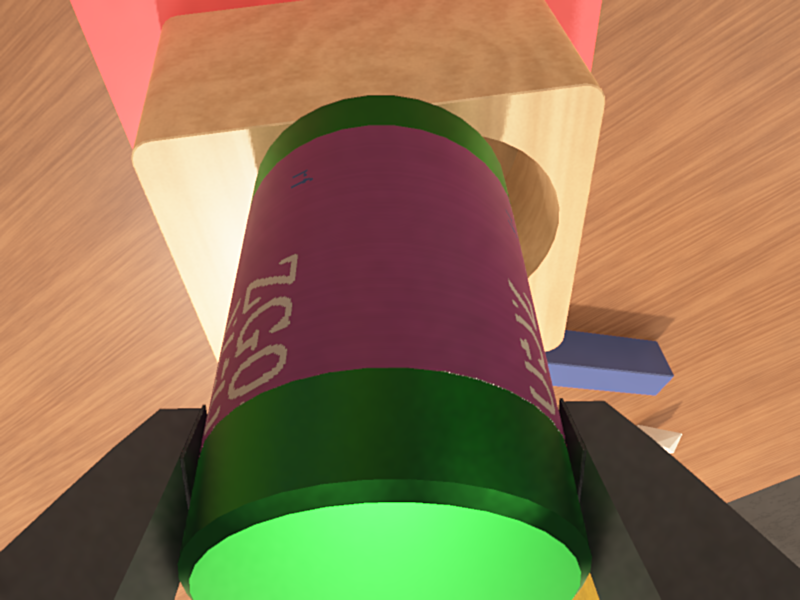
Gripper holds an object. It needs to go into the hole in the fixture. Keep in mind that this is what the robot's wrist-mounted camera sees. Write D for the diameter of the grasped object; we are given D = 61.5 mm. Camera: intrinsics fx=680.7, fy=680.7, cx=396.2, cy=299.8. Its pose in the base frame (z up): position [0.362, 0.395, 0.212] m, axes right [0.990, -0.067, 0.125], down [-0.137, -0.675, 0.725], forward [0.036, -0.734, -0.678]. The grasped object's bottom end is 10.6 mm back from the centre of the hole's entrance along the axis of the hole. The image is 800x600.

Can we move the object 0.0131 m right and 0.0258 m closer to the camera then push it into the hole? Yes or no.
No. That move goes the wrong way. Tilt the object's tail end 5.4° right and 2.3° farther from the camera, pivoting on its leading end. Shift the object 0.0131 m right and 0.0258 m farther from the camera. Then guide it straight in.
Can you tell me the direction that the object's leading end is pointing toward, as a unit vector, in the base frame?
[0.10, -0.03, -0.99]
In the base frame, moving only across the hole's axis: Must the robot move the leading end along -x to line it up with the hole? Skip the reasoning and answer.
no
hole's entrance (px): (439, 239)
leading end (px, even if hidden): (380, 204)
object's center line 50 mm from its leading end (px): (383, 361)
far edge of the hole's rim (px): (453, 316)
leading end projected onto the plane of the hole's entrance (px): (376, 178)
